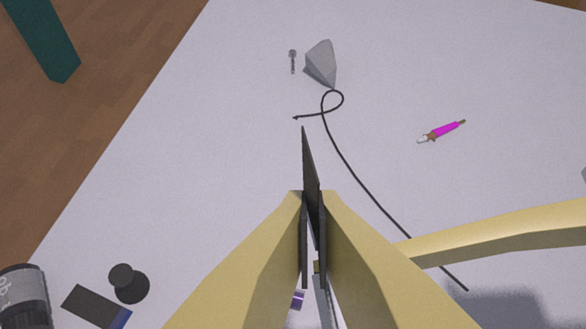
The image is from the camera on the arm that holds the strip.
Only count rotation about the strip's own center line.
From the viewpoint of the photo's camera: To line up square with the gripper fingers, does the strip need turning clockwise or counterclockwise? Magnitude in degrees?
Clockwise, 12.8 degrees
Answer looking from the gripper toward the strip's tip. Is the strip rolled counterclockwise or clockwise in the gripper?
Counterclockwise
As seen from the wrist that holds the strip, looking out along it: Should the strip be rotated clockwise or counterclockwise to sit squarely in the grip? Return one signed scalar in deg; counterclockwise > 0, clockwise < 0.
-12.8
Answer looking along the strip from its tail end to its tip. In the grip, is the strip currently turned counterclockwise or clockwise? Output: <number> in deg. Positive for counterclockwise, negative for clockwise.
12.8
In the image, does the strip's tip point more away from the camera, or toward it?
Away
